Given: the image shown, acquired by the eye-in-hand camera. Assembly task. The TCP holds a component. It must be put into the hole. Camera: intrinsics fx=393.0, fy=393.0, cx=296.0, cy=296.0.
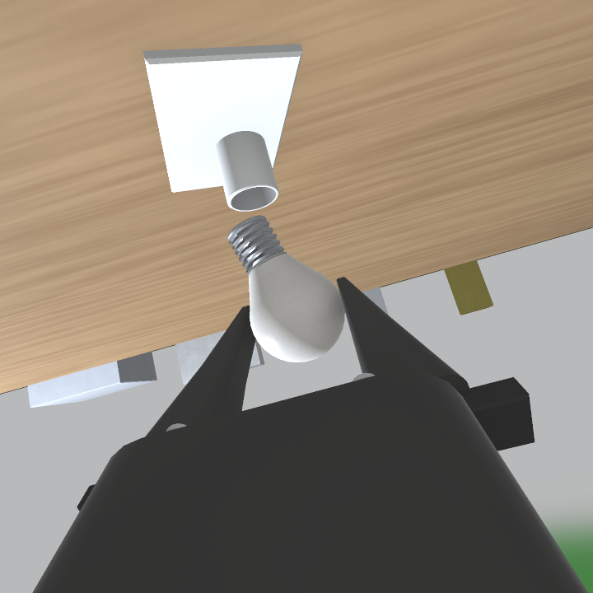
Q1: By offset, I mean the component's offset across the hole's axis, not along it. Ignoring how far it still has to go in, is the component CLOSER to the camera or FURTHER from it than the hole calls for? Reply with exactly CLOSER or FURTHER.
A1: CLOSER

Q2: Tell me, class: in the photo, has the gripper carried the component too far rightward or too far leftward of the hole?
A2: It has carried it too far leftward.

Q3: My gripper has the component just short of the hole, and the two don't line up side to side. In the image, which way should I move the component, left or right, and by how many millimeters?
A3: Right, 5.4 mm

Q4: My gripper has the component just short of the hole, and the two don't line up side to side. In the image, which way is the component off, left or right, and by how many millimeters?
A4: Left, 5.4 mm

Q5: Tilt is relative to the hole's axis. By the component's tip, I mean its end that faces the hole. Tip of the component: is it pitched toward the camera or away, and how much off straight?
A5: Toward, 3°

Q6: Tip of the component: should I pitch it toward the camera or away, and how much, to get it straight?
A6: Away, 3°

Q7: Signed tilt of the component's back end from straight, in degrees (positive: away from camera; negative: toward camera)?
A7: +3°

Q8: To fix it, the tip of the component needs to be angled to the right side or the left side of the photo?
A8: It needs to be angled to the right side.

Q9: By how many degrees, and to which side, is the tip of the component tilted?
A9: 16° to the left

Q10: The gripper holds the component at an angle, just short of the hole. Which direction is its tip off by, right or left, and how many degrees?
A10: Left, 16 degrees
